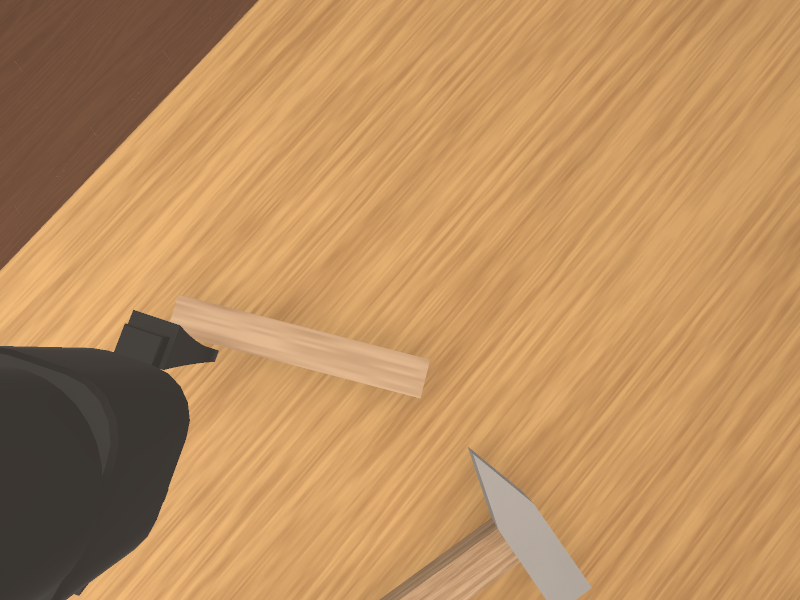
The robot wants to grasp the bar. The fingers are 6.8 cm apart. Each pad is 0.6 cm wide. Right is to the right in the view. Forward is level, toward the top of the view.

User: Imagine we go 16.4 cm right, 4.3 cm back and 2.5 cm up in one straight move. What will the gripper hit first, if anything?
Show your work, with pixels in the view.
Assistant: Path of the gripper's tip: (187, 422) to (516, 525)
Height above the table: 2.1 cm to 4.6 cm
Nothing is in the way.
Answer: Nothing
